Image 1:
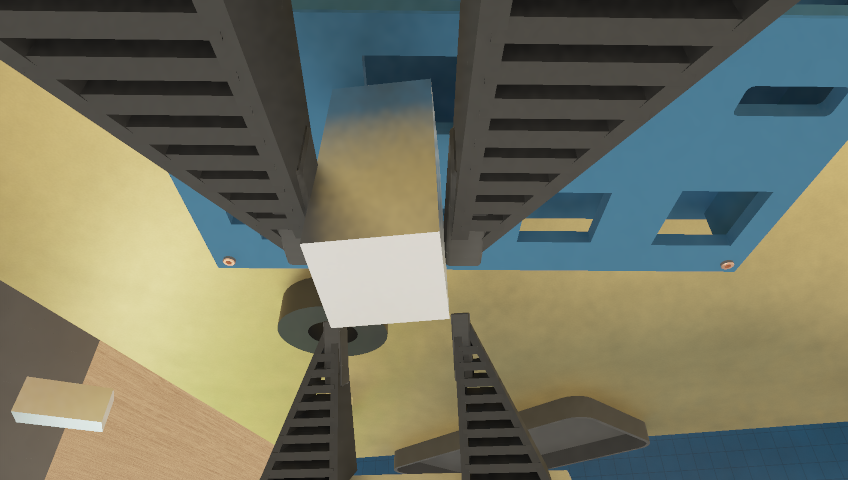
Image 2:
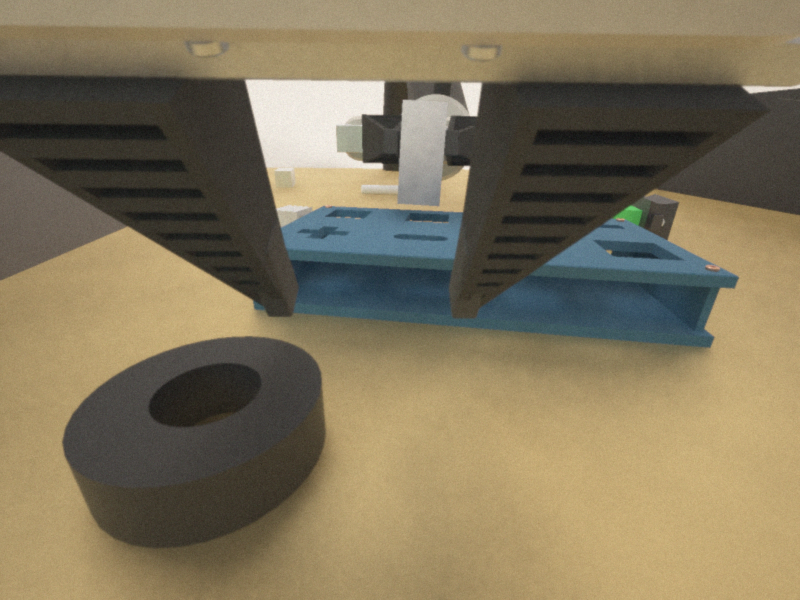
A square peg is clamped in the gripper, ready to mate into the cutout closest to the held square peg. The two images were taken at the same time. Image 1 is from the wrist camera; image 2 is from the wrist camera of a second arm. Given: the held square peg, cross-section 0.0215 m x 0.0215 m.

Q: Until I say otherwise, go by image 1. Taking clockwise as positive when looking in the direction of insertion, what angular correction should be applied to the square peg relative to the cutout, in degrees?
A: 7°
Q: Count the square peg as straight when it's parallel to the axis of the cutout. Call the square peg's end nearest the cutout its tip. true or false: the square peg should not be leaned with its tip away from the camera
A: true
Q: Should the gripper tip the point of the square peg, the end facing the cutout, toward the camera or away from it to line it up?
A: Toward the camera
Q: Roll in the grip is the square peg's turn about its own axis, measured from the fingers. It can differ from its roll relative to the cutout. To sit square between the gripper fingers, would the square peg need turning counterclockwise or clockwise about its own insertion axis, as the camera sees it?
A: Clockwise
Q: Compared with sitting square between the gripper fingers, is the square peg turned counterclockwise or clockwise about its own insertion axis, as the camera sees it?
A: Counterclockwise
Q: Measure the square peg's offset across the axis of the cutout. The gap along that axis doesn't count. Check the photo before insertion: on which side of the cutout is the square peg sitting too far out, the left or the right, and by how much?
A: The left, 5.5 mm
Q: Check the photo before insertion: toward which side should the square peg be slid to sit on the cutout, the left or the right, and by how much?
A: The right, 5.5 mm
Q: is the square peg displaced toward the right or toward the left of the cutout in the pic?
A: toward the left
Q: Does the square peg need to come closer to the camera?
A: Yes.
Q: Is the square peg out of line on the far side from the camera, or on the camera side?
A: On the far side from the camera, 2.9 mm.
